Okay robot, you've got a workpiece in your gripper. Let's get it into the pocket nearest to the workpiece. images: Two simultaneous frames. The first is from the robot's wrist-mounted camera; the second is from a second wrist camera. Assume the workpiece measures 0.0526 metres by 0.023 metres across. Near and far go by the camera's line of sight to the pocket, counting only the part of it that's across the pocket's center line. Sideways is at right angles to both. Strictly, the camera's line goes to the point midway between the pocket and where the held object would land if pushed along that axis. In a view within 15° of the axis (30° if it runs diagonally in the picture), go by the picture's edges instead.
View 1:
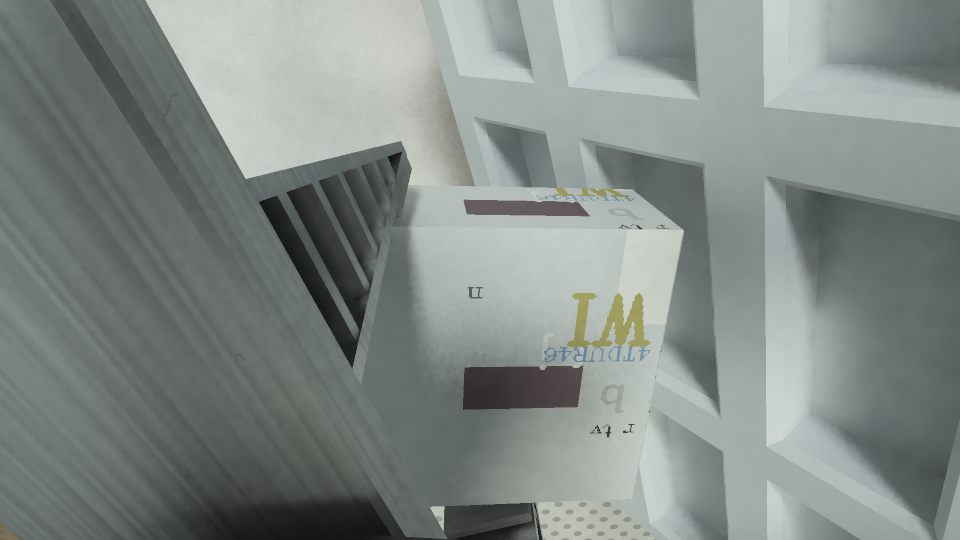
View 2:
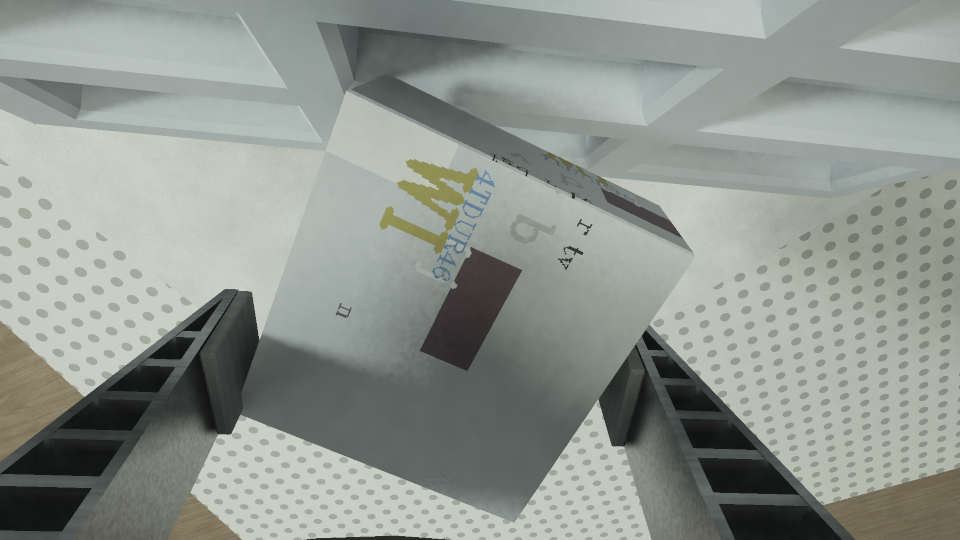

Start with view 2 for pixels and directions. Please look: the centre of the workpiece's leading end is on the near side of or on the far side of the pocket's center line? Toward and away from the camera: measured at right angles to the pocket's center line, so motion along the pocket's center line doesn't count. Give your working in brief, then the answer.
View 2: leading end at (528, 156), pocket at (511, 83)
View 1: leading end at (633, 343), pocket at (652, 283)
Let g be the gap along the axis, d the offset away from view 2's camera, and s the offset to the right in view 2
s ≈ 3.4 mm
In view 2 it looks 10.4 mm out along the axis: 0.94 g + 0.35 d - 0.01 s = 10.4
In view 1 it looks 7.0 mm across the axis (down is positive): -0.59 d + 0.8 s = 7.0
Solving: g = 13.8 mm, d = -7.3 mm
Final answer: Near side
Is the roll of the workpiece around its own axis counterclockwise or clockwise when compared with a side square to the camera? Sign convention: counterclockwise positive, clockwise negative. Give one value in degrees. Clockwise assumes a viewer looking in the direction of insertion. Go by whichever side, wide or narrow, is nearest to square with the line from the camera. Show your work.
Across its leading end, its midline runs from (368, 79) to (676, 227)
Square to the camera, that would run from (374, 77) to (680, 233)
So it's rolled about 6° clockwise
Final answer: -6
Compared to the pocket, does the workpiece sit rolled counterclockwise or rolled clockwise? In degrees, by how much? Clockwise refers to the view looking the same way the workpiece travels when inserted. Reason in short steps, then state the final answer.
Across its leading end, its midline runs from (368, 79) to (676, 227)
Matched to the pocket, that would run from (366, 80) to (674, 224)
So it's rolled about 3° counterclockwise
Final answer: 3 degrees counterclockwise
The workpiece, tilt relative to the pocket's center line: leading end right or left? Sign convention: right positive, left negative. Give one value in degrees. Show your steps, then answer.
Leading end at (528, 156)
50 mm back along its center line: (407, 395)
If it were straight, that would be at (505, 486)
The difference has a component of 112.8 px left
At about 5.92 px/mm, that's 112.8 / 5.92 = 19.1 mm
Its tail end leans asin(19.1 / 50) = 22° that way, so its leading end points right
Final answer: +22
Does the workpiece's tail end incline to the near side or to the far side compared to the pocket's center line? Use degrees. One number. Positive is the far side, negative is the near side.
+26
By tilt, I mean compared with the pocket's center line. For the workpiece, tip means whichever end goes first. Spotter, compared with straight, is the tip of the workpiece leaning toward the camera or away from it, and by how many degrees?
Toward the camera, 26°
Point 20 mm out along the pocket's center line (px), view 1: (579, 335)
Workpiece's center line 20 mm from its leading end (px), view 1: (527, 344)
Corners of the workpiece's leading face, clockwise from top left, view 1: (633, 189), (685, 229), (633, 498), (598, 420)
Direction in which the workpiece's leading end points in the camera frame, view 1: [0.99, 0.00, 0.11]
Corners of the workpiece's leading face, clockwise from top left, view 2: (347, 88), (385, 72), (660, 205), (696, 254)
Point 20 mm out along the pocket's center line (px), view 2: (503, 202)
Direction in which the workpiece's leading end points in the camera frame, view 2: [0.42, -0.82, -0.39]
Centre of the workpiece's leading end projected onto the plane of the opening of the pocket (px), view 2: (534, 67)
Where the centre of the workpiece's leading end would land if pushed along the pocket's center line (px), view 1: (683, 306)
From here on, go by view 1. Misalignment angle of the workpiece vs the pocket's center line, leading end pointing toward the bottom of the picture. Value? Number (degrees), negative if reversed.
+34
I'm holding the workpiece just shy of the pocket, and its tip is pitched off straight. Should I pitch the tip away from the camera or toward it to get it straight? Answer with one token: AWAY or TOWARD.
AWAY
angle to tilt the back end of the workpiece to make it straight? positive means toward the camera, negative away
+6°
